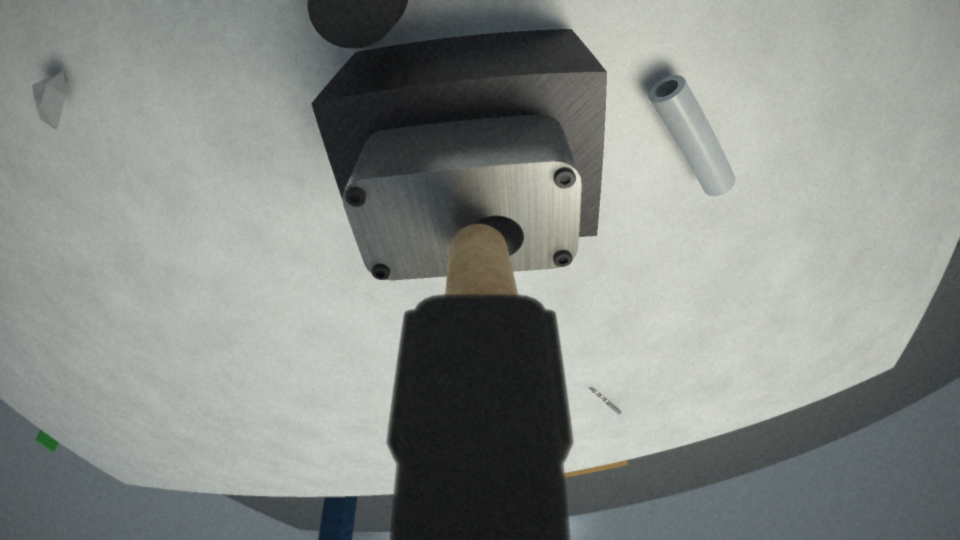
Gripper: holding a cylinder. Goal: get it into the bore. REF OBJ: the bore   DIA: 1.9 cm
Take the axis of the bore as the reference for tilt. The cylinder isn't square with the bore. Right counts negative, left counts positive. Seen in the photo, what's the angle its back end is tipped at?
-2.2°
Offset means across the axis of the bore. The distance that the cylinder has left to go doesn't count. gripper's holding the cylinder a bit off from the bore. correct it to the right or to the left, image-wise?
to the right
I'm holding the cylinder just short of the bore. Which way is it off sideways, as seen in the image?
Left.
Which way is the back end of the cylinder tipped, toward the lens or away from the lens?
Toward the lens
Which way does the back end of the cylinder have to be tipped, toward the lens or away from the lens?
Away from the lens
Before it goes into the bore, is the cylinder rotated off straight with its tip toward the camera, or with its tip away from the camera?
It's rotated with its tip away from the camera.
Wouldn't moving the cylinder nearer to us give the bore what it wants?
No
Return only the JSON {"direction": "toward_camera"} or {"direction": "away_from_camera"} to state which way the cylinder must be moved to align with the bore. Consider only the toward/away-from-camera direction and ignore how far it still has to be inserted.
{"direction": "away_from_camera"}
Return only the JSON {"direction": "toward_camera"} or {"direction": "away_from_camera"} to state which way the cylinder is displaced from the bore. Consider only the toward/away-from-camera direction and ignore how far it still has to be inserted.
{"direction": "toward_camera"}
